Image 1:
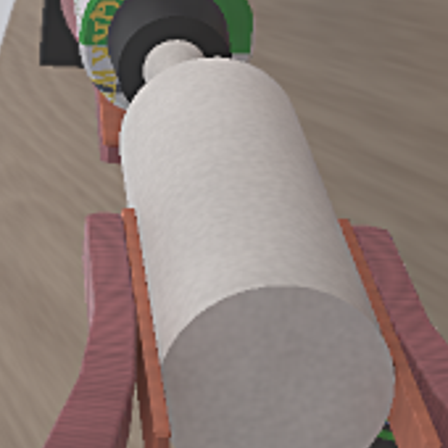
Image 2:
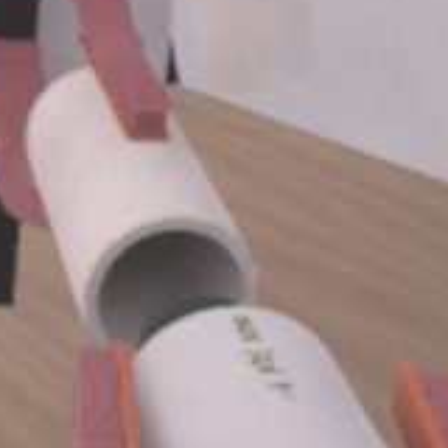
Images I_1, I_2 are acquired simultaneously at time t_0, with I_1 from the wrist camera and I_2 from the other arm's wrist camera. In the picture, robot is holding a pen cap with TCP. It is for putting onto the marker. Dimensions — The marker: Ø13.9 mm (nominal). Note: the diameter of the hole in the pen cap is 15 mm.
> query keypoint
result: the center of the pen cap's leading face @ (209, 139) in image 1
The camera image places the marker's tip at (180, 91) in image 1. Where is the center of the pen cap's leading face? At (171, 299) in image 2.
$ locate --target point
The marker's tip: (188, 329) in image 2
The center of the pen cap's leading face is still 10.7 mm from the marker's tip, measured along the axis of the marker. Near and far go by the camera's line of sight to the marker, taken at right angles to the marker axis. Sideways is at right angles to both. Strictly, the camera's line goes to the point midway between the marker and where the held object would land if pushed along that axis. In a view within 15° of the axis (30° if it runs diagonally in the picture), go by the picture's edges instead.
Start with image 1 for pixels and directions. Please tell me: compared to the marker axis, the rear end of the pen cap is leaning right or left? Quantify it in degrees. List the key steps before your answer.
Leading end at (209, 139)
30 mm back along its center line: (247, 284)
If it were straight, that would be at (248, 283)
The difference has a component of 0.7 px left
At about 11.93 px/mm, that's 0.7 / 11.93 = 0.1 mm
Its rear end leans asin(0.1 / 30) = 0° that way
=> 0°
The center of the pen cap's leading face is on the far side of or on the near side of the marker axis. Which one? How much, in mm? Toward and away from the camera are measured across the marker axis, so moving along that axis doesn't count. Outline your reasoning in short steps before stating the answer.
Image 1: leading end at (209, 139), marker at (180, 91)
Image 2: leading end at (171, 299), marker at (188, 329)
Let g be the gap along the axis, d the offset away from image 1's camera, and s the offset to the right in image 1
s ≈ 1.6 mm
In image 1 it looks 5.4 mm out along the axis: 0.39 g + 0.92 d - 0.01 s = 5.4
In image 2 it looks 3.4 mm out along the axis: 0.48 g - 0.64 d - 0.59 s = 3.4
Solving: g = 10.8 mm, d = 1.3 mm
=> 1.3 mm to the far side
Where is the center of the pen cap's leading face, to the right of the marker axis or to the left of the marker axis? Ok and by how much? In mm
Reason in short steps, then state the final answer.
Leading end at (209, 139), marker at (180, 91)
Gap along the axis ≈ 10.7 mm
Pushed straight on, it lands at (198, 98)
Its miss has a component of 15.0 px right
Scale that way ≈ 9.5 px/mm
Offset = 15.0 / 9.5 = 1.6 mm
=> 1.6 mm right
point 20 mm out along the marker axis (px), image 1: (200, 171)
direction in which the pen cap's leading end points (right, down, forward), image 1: [-0.01, -0.37, 0.93]
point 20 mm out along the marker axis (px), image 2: (149, 243)
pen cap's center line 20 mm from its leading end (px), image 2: (136, 220)
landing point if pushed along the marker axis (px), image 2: (193, 348)
